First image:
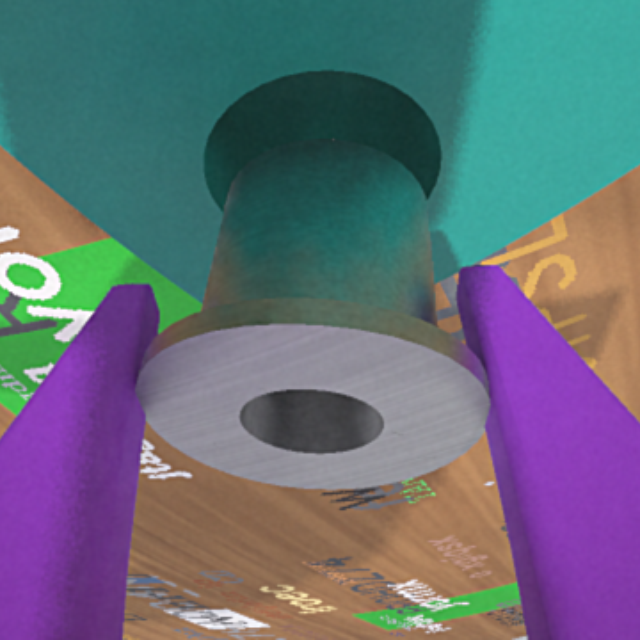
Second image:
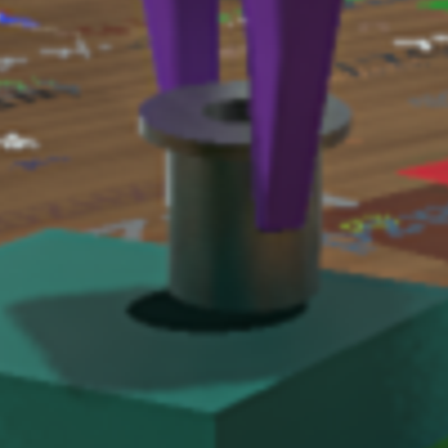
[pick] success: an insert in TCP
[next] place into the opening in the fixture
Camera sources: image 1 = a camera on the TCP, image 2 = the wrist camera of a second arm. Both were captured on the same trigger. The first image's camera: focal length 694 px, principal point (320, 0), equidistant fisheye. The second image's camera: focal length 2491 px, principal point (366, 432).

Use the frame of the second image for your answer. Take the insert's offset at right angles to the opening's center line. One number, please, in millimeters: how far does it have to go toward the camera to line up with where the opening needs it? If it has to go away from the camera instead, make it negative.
+1 mm

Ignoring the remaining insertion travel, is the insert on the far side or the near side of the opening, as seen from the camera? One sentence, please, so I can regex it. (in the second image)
It is on the far side.

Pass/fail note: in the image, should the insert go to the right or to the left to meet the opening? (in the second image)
To the left

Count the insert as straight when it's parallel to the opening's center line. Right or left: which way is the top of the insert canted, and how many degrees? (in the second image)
Right, 1.7 degrees

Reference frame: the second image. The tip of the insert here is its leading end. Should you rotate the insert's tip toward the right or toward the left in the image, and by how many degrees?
Toward the right, 1.7°

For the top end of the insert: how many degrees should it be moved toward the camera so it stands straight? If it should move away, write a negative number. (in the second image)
-5.3°

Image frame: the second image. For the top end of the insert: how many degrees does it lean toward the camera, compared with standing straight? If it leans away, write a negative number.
+5.3°

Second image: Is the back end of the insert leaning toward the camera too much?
Yes
